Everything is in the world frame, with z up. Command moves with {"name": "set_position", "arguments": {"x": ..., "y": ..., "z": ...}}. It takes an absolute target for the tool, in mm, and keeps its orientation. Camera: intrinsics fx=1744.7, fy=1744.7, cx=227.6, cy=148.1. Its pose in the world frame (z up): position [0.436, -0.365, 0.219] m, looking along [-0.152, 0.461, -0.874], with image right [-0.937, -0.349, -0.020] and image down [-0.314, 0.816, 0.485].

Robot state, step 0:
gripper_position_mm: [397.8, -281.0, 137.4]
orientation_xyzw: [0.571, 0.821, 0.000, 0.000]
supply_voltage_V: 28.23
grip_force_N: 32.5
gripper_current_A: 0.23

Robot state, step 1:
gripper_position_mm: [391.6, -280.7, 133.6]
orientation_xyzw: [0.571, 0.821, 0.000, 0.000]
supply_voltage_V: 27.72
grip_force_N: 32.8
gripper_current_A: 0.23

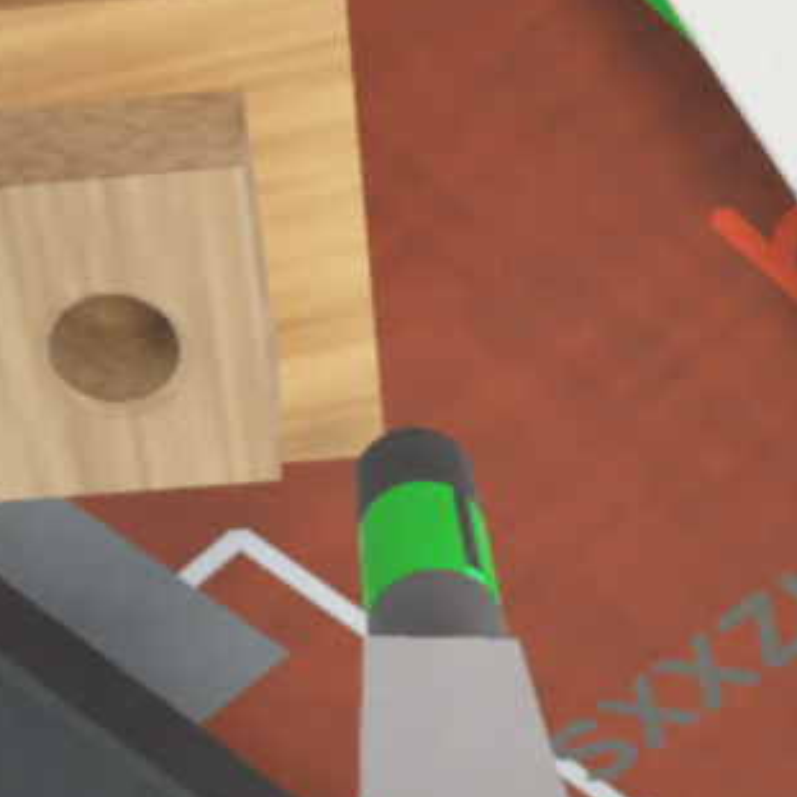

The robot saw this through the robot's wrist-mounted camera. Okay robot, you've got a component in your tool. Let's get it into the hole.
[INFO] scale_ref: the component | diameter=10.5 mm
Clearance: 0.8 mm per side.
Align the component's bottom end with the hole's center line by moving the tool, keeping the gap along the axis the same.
{"name": "set_position", "arguments": {"x": 419.4, "y": -278.3, "z": 133.6}}
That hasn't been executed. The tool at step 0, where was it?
[397.8, -281.0, 137.4]
